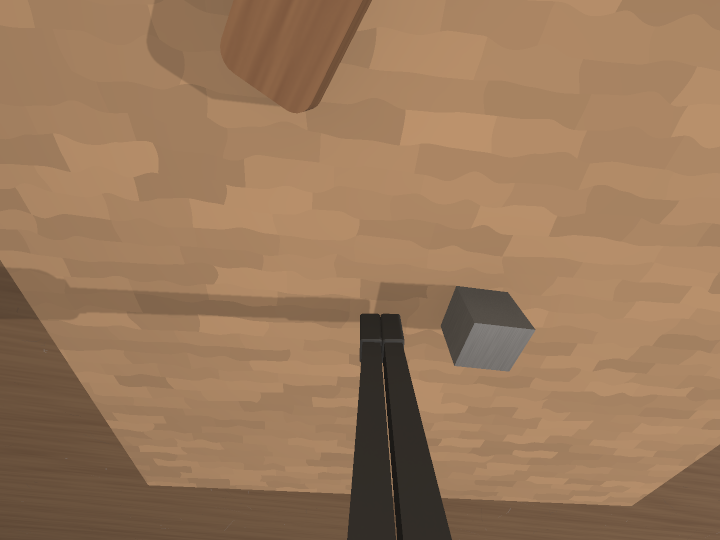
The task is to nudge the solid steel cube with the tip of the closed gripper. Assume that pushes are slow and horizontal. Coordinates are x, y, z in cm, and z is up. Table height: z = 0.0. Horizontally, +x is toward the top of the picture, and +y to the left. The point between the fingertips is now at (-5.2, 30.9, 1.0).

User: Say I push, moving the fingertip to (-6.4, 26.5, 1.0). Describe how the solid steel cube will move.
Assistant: It slides, and turns counterclockwise by about 45° (seen from above).
